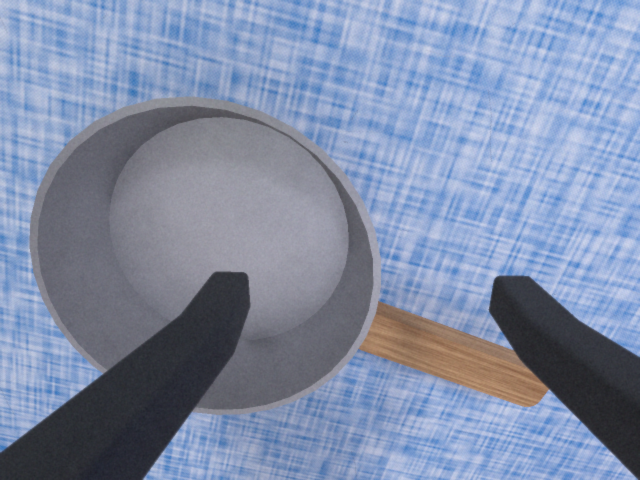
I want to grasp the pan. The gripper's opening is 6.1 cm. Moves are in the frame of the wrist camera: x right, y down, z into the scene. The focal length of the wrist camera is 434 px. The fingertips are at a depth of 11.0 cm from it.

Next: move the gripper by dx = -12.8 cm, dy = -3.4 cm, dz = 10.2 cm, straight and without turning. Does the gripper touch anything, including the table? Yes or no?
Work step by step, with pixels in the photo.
Path of the gripper's tip: [369, 293] to [83, 198]
Height above the table: 13.0 cm to 2.7 cm
After 12.8 cm, a finger hits the pan at [46, 198].
Answer: Yes

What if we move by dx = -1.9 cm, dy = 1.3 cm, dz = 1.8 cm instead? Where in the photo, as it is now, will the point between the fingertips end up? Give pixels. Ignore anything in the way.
[297, 328]

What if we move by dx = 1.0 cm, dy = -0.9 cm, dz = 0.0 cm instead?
[408, 256]
